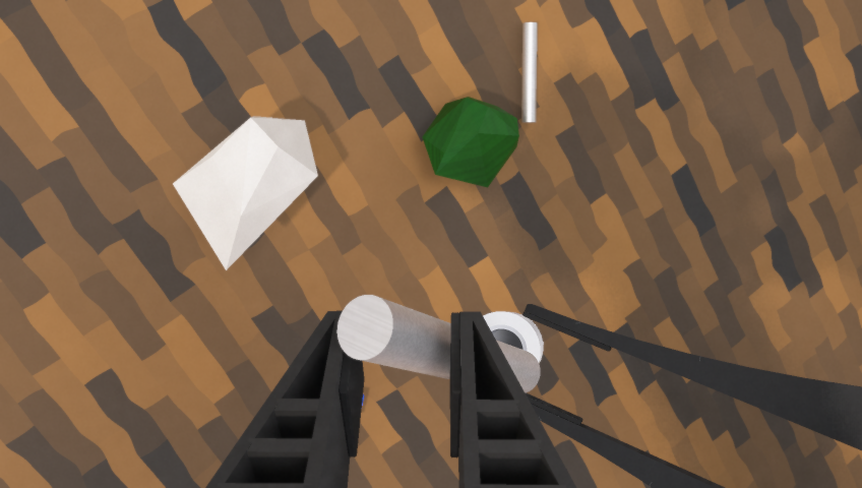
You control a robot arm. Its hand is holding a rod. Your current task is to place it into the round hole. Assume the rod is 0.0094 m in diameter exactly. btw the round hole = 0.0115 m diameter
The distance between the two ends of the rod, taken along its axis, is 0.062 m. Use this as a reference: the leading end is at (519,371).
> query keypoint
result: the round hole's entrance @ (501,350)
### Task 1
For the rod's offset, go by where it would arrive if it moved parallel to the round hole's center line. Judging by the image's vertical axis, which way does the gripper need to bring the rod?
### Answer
Up
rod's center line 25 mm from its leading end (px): (472,358)
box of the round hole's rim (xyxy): [479, 328, 522, 372]

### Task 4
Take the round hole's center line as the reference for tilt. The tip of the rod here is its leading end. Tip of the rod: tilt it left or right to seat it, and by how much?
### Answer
Left by 17°

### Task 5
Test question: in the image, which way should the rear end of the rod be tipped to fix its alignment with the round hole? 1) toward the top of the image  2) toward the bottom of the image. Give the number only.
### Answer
2

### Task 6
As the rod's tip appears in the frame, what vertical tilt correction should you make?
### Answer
Tip tilted up
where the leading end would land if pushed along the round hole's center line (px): (528,361)
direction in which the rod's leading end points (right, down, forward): [0.45, 0.25, 0.86]
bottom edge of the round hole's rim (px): (501,372)
